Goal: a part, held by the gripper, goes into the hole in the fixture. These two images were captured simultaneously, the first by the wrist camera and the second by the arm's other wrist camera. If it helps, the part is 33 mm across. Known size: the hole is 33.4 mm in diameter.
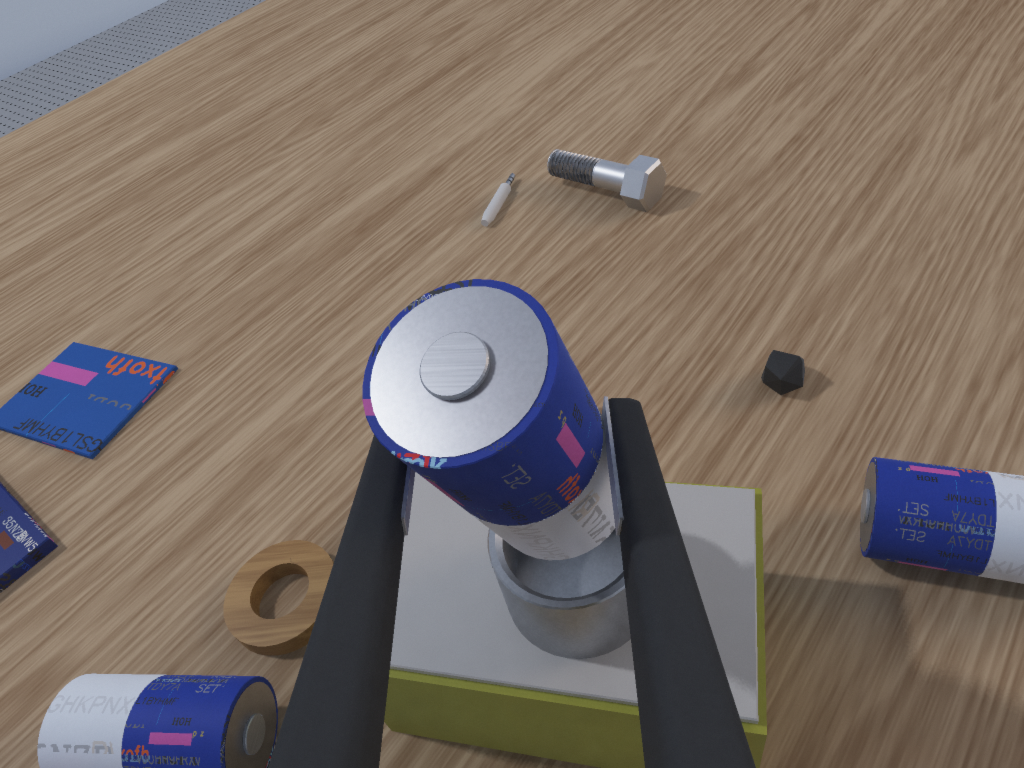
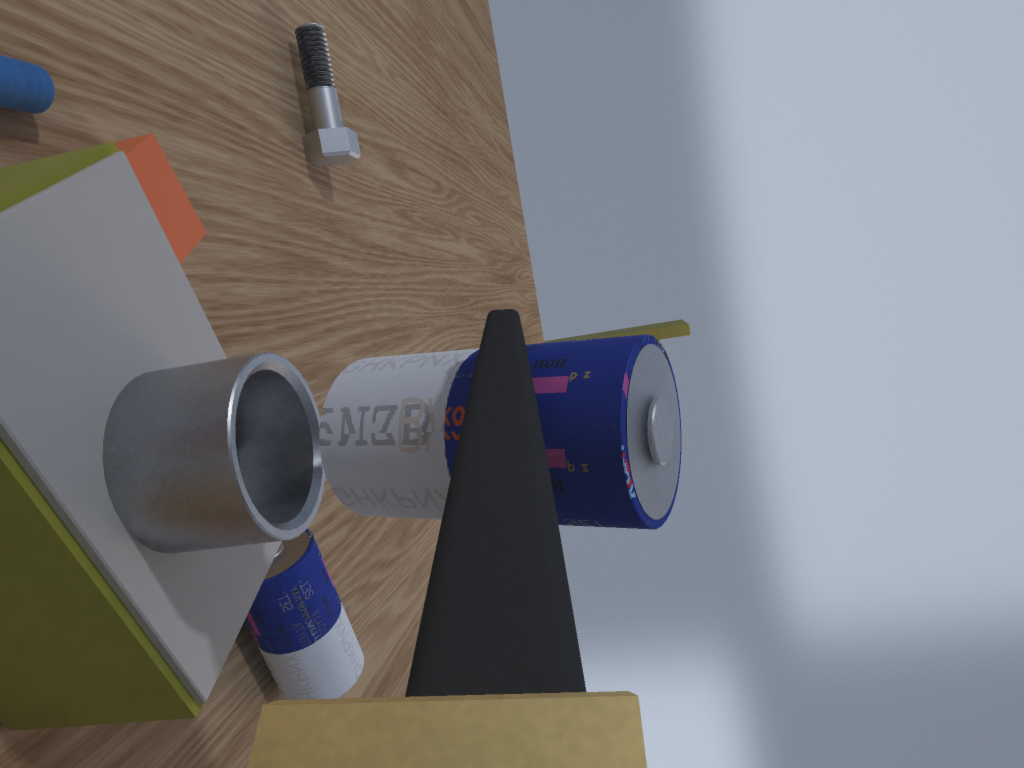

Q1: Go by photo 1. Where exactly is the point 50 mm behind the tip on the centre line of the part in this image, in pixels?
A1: (480, 396)
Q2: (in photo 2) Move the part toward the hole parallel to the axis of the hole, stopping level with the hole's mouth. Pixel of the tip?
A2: (282, 449)
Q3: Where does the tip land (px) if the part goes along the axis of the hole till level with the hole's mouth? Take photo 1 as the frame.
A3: (568, 536)
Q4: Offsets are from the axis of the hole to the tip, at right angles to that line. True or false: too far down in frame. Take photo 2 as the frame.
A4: True
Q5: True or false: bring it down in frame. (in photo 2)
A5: False
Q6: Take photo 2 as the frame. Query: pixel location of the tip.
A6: (373, 436)
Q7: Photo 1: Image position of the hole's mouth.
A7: (567, 532)
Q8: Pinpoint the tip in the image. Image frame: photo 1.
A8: (557, 487)
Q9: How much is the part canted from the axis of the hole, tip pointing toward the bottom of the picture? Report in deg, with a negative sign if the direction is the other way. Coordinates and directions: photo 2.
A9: -5
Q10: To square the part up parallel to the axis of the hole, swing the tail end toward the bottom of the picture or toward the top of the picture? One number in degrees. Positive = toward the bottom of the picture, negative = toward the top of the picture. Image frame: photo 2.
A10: -5
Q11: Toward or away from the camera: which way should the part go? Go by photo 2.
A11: Away from the camera
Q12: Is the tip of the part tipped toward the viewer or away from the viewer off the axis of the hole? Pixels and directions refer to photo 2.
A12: away
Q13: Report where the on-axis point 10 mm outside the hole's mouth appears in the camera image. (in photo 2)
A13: (326, 438)
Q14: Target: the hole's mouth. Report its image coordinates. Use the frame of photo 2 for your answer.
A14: (283, 444)
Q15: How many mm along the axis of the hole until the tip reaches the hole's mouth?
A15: 20.9 mm
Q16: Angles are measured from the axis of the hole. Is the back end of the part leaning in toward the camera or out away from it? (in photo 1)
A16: toward
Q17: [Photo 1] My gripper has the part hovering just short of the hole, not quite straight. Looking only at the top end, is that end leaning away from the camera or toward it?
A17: Toward the camera.
